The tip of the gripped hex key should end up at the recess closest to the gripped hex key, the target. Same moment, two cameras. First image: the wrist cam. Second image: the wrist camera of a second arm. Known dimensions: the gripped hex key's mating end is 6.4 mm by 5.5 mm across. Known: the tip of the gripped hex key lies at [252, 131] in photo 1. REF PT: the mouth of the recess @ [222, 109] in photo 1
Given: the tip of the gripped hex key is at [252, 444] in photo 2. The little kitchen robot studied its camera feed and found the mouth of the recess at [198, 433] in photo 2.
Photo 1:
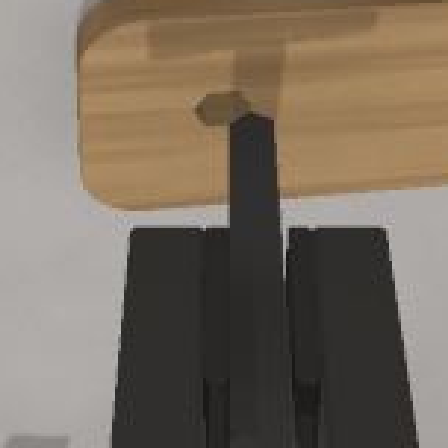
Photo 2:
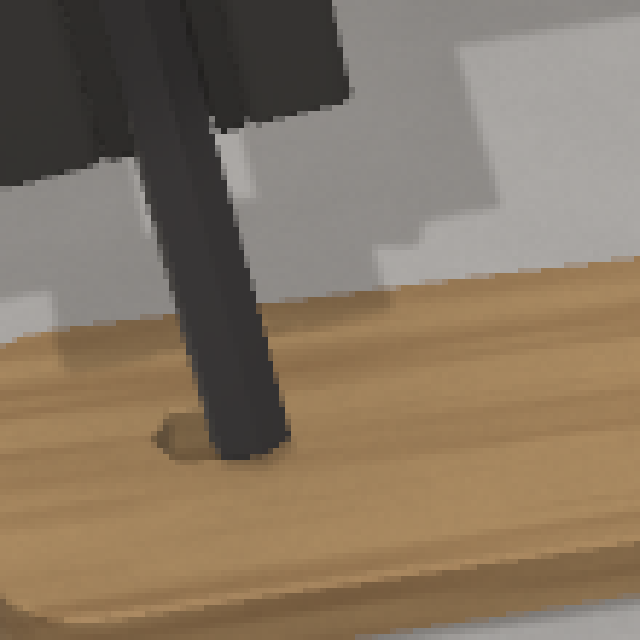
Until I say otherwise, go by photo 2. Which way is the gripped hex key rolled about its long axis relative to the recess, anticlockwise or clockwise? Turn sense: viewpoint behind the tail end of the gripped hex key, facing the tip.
clockwise
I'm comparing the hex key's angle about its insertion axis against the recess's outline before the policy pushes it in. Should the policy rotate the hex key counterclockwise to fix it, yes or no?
Yes.
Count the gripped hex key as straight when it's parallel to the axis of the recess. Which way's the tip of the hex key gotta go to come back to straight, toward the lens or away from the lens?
Away
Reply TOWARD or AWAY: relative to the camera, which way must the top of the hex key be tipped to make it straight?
TOWARD
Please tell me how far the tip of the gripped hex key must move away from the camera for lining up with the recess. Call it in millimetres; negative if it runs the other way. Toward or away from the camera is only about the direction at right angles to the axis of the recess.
2.9
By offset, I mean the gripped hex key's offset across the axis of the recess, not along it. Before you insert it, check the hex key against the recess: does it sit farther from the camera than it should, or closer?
Closer
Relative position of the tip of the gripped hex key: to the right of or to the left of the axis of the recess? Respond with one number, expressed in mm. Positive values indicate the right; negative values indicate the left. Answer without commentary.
4.1
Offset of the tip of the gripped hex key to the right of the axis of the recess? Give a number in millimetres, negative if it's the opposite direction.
4.1
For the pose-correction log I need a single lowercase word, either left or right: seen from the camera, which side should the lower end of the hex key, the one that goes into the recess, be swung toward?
left
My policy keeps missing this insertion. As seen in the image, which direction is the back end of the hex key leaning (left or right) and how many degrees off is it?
Left, 10.0 degrees
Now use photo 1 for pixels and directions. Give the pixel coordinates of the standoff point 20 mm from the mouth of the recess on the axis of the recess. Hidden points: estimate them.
[246, 247]
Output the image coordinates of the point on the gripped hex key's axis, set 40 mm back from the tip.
[260, 366]
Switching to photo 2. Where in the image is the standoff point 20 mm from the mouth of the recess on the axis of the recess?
[182, 224]
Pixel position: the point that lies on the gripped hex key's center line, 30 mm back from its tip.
[156, 78]
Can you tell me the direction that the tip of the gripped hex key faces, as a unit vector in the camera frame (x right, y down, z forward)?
[0.16, 0.88, 0.44]
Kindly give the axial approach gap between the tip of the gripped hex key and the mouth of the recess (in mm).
1.0 mm
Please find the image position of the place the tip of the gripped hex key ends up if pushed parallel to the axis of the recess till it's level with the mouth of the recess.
[253, 454]
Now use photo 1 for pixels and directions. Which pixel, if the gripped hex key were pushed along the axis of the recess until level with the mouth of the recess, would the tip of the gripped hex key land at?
[251, 125]
